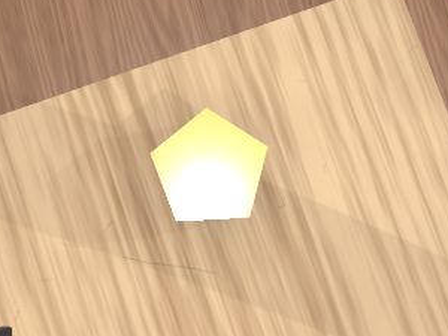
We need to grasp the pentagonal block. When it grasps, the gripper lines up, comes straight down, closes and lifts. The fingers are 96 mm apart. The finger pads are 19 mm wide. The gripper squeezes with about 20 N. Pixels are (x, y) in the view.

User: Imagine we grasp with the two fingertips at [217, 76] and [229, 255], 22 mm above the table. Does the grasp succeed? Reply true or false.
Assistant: true
